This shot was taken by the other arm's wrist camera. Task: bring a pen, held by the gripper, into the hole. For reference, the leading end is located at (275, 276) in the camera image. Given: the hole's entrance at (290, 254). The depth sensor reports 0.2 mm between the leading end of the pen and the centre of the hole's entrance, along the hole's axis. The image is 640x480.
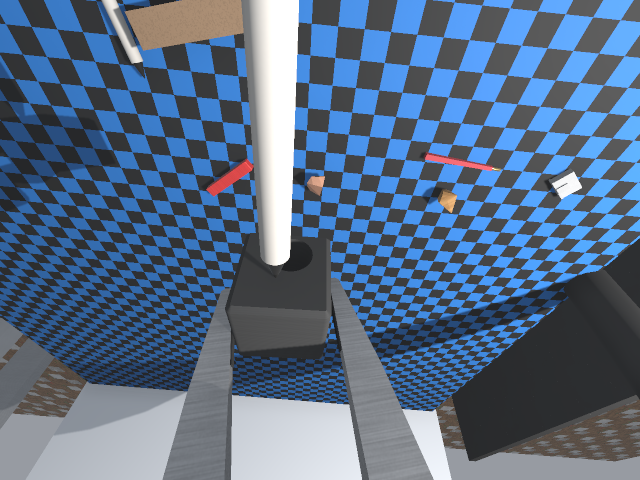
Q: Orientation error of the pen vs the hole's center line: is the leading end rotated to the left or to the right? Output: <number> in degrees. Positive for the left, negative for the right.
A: 1
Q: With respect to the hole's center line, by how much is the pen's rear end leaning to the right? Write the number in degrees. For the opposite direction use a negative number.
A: 1
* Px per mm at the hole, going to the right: 2.5
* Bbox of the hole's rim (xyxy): [268, 238, 312, 271]
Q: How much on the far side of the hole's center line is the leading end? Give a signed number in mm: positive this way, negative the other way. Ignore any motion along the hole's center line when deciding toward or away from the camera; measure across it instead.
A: -11.4
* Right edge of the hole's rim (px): (312, 253)
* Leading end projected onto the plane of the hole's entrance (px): (275, 277)
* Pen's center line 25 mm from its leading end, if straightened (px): (273, 227)
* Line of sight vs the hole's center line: 42 deg
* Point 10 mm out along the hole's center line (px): (291, 236)
